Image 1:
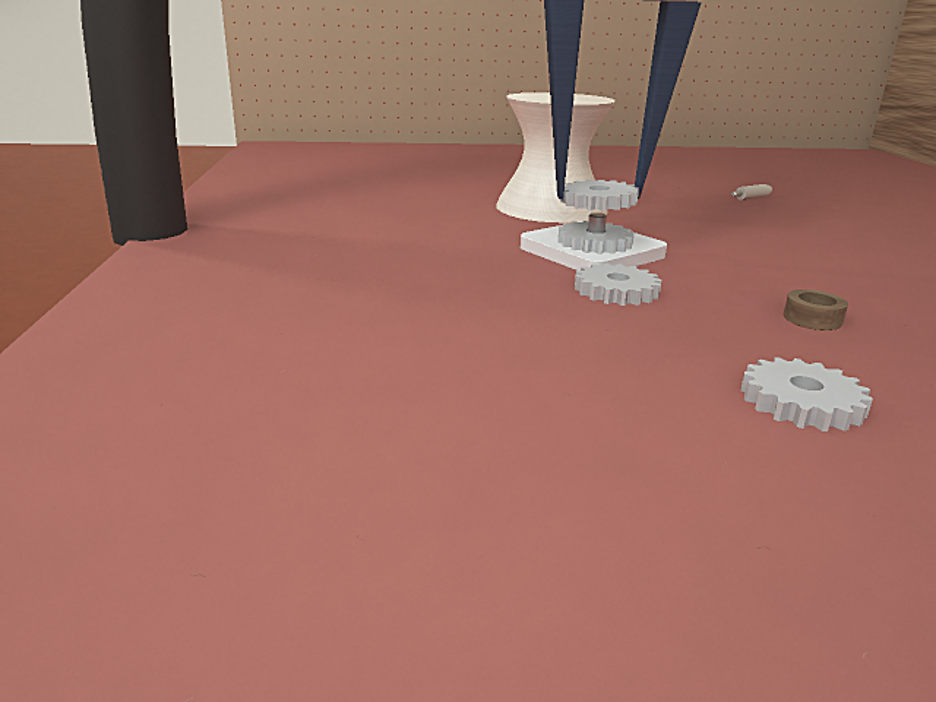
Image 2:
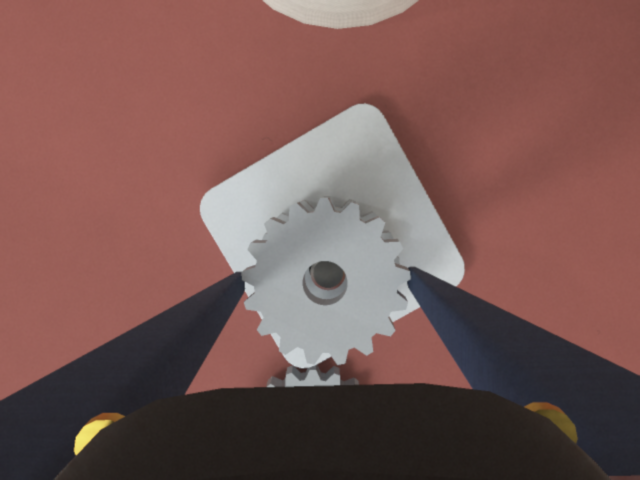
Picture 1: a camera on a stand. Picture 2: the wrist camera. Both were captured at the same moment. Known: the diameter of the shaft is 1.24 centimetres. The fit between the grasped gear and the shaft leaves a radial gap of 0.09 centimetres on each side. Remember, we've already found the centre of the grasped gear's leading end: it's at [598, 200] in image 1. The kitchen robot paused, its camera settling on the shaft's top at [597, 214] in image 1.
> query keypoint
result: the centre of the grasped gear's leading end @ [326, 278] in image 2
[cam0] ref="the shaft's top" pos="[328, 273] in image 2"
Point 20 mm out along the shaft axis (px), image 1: [601, 185]
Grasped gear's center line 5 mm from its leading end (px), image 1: [598, 193]
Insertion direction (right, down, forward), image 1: [-0.03, 0.90, 0.43]
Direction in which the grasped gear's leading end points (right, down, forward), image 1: [0.02, 0.90, 0.44]
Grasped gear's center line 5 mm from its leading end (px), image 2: [325, 280]
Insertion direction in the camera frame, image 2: [0.01, -0.10, 0.99]
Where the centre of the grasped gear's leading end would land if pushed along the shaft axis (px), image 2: [326, 273]
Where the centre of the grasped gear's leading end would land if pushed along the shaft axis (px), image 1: [597, 214]
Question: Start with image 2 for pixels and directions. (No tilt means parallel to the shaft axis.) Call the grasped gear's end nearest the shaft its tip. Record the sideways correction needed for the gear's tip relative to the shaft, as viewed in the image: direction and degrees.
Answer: Left, 2.9°
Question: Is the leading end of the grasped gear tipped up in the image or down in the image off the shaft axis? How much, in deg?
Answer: Up, 0.3°
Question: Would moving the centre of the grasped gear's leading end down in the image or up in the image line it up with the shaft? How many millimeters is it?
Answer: 0.0 mm
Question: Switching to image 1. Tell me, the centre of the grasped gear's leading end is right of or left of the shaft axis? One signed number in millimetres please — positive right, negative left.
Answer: -0.6
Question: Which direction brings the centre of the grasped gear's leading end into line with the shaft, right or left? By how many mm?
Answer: Right, 0.6 mm
